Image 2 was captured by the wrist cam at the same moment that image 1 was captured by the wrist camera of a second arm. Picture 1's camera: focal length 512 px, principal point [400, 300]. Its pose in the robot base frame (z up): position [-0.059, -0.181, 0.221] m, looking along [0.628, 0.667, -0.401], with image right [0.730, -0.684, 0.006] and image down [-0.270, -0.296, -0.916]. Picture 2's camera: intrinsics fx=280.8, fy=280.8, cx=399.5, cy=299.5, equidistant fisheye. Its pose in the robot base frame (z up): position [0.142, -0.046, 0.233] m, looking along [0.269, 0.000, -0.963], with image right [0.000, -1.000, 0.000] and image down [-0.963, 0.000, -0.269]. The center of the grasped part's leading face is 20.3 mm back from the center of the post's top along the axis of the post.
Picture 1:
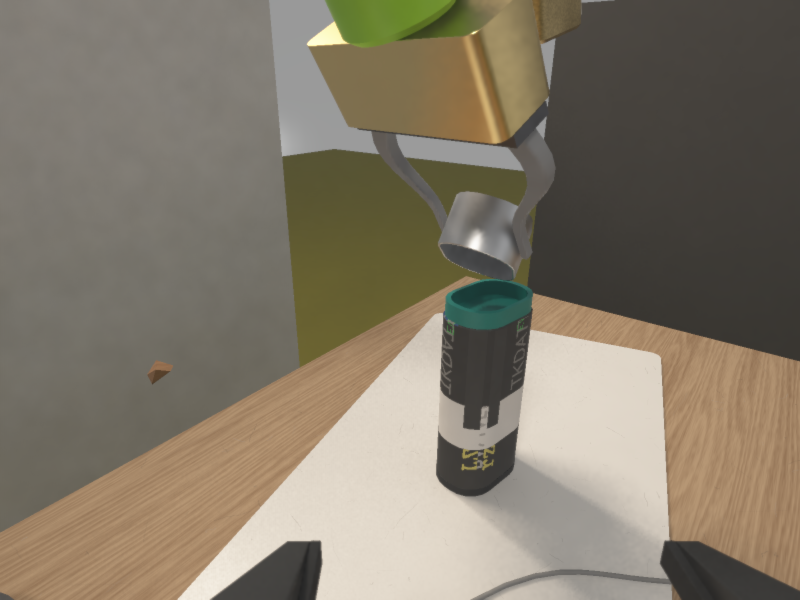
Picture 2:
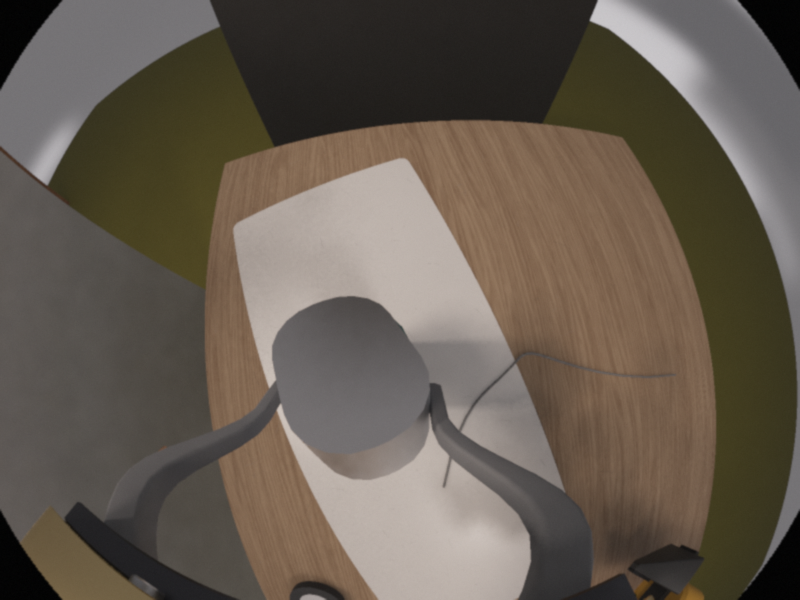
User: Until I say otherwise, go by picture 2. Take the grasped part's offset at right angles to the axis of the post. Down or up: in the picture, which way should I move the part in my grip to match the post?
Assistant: up
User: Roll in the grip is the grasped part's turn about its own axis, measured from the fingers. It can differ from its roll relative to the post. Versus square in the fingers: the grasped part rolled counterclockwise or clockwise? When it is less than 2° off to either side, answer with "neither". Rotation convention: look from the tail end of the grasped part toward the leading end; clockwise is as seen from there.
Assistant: counterclockwise
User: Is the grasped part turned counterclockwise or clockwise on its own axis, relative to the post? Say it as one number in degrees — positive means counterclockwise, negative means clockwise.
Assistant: 28.0
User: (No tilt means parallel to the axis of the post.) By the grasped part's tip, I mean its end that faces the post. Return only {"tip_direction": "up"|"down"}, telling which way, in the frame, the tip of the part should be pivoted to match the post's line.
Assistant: {"tip_direction": "up"}
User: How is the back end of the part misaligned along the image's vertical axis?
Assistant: Tilted up
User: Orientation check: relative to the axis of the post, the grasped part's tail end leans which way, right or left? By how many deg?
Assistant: left, 4.4°
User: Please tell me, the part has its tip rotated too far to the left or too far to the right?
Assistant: Too far to the right.
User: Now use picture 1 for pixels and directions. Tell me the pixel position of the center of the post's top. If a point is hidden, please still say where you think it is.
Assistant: [489, 294]
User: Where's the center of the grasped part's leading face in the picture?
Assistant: [476, 262]
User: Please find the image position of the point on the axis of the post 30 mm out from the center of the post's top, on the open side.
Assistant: [494, 239]
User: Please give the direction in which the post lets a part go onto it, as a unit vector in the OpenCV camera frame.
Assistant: [-0.01, 0.92, 0.40]
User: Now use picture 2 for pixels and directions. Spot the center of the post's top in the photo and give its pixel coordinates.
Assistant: [368, 371]
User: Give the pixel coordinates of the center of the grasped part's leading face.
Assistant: [358, 403]
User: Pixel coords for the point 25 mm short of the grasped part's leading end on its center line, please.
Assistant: [341, 359]
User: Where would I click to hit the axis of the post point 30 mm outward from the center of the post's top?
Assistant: [357, 369]
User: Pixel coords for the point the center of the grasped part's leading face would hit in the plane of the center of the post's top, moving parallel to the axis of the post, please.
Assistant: [365, 399]
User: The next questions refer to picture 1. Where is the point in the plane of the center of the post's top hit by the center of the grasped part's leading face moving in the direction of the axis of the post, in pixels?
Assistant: [474, 300]
